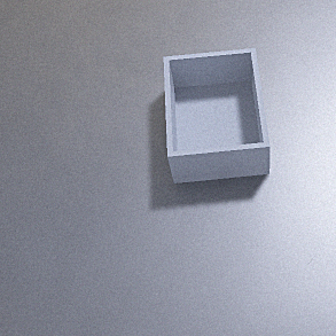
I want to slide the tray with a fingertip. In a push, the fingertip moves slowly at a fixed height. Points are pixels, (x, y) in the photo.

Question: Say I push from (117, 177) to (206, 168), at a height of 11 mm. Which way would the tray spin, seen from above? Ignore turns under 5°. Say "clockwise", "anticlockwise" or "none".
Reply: anticlockwise
